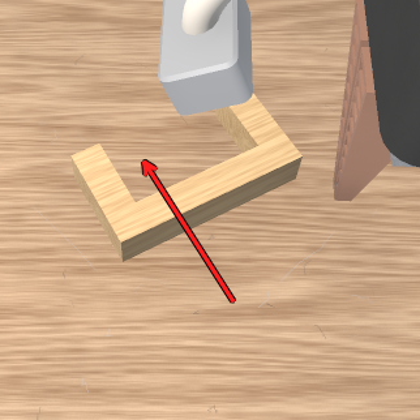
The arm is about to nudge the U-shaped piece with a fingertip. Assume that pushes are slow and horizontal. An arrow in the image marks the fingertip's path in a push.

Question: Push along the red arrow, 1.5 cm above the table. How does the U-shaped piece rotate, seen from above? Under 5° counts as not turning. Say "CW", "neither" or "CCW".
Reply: CW

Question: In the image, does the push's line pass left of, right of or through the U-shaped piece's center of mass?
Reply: Left of it

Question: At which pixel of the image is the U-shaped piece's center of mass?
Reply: (193, 178)

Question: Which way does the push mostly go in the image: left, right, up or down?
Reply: up

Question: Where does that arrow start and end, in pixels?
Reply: From (232, 300) to (144, 162)
